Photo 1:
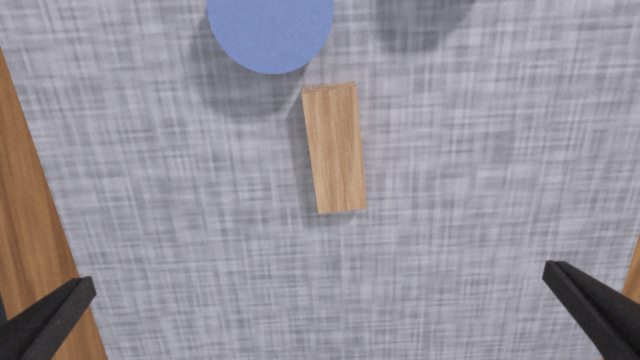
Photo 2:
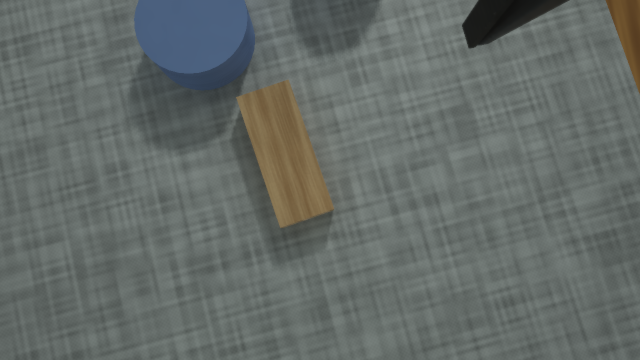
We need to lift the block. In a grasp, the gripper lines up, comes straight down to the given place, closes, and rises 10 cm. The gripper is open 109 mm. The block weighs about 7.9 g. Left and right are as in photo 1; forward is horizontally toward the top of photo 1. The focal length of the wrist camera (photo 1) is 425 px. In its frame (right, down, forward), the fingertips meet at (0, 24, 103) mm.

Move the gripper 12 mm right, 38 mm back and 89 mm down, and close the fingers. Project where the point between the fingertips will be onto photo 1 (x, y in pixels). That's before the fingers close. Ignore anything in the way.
(342, 226)

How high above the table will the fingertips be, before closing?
2 mm

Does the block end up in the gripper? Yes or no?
No

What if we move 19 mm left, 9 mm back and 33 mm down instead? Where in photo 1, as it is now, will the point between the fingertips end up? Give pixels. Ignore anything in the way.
(257, 235)

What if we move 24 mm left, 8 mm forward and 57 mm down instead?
(250, 160)

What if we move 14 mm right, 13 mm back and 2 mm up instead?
(373, 322)
